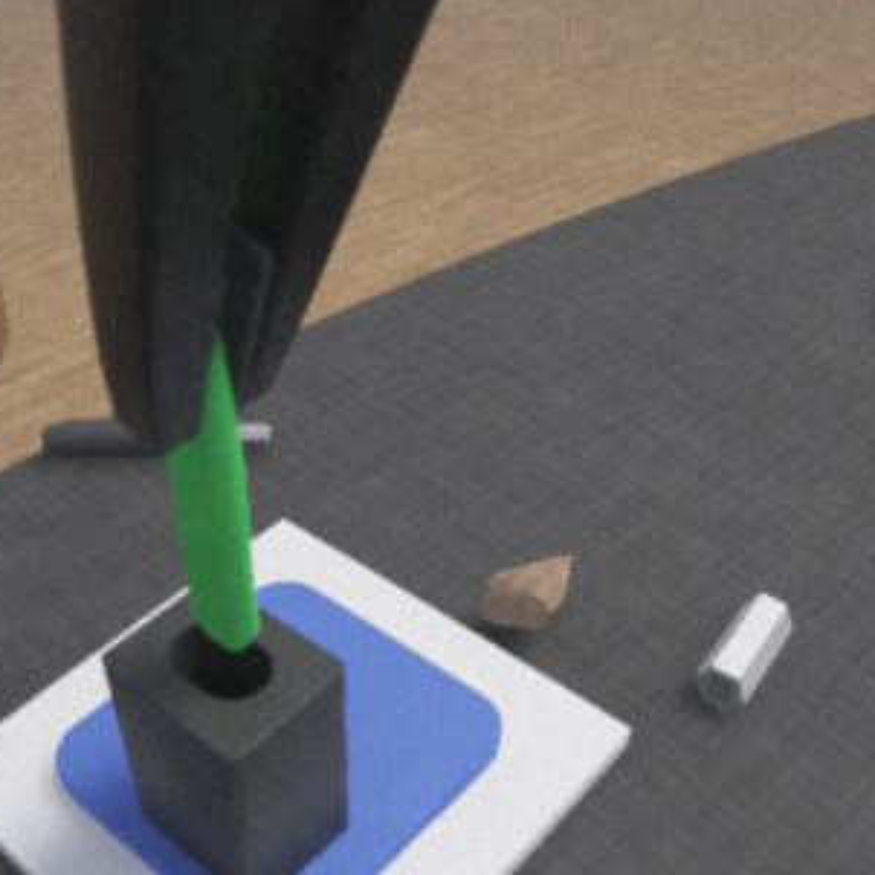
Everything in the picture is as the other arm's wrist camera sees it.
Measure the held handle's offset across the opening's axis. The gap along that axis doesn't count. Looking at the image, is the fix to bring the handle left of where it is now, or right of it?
The fix is to bring it left.
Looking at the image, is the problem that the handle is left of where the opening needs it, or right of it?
It's right of it.
